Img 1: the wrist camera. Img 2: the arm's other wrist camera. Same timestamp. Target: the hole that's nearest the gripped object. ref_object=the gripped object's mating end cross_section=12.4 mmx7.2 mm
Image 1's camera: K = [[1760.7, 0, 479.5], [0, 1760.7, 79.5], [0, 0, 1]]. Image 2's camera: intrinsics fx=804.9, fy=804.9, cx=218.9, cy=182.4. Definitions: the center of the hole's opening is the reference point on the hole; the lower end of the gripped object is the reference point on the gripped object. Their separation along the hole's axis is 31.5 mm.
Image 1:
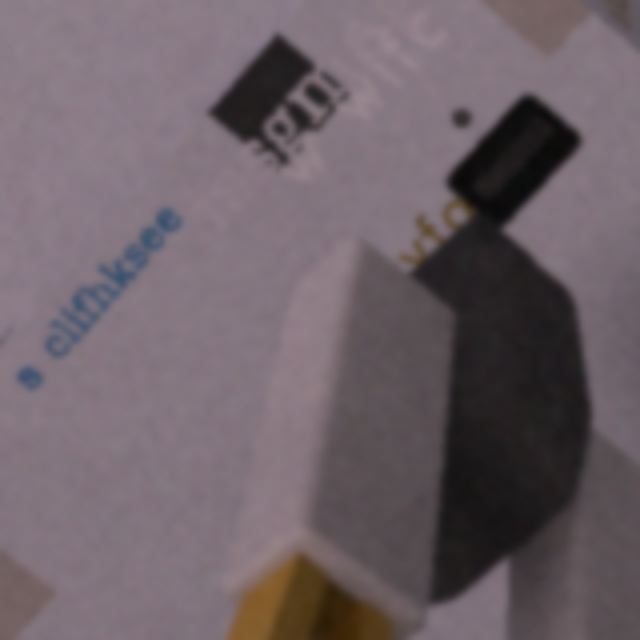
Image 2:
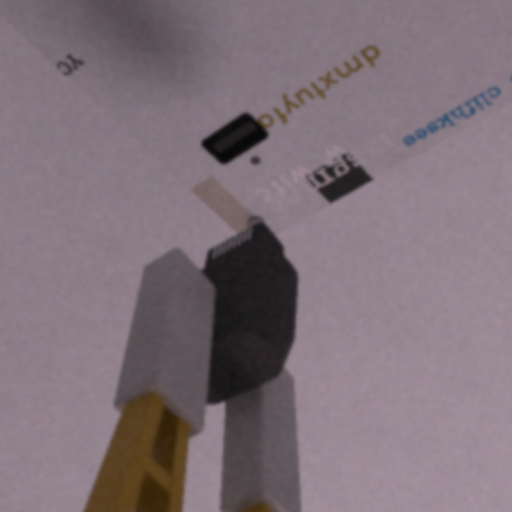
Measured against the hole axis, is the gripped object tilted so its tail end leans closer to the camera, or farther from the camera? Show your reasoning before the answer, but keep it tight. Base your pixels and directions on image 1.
If it were straight, the gripped object would be seen about 23° from end-on
It's seen about 30° from end-on
Its tail end leans 30 - 23 = 7° farther from the camera, so its leading end points closer to the camera
Answer: Farther

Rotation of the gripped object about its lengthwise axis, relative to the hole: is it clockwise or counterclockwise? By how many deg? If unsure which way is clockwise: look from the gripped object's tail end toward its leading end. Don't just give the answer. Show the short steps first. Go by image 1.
Across its leading end, its midline runs from (404, 331) to (510, 234)
Matched to the hole, that would run from (407, 333) to (506, 232)
So it's rolled about 3° clockwise
Answer: Clockwise, 3 degrees

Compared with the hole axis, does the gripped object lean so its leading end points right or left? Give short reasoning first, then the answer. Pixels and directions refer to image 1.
Leading end at (456, 283)
20 mm back along its center line: (460, 426)
If it were straight, that would be at (441, 392)
The difference has a component of 21.9 px right
At about 14.17 px/mm, that's 21.9 / 14.17 = 1.5 mm
Its tail end leans asin(1.5 / 20) = 4° that way, so its leading end points left
Answer: Left

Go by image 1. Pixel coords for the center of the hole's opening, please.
(513, 161)

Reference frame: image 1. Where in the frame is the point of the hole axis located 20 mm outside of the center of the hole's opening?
(508, 234)

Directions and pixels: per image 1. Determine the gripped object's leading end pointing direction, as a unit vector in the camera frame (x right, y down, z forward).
[-0.02, -0.40, 0.92]

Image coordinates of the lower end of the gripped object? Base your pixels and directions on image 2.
(245, 249)

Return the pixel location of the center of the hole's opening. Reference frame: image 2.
(234, 139)

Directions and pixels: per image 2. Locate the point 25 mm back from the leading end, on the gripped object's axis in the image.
(230, 348)

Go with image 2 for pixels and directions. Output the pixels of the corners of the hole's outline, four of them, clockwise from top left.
(198, 142), (247, 110), (271, 135), (222, 166)

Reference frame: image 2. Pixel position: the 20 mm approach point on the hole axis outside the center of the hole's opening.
(227, 203)

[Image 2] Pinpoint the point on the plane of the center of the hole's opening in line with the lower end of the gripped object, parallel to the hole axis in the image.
(253, 142)

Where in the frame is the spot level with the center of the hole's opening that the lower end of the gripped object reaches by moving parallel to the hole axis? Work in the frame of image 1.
(473, 160)

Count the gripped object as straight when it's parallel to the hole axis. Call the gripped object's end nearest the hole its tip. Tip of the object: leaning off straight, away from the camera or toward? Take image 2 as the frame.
Away

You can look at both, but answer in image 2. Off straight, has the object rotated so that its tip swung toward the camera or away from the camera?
Away from the camera
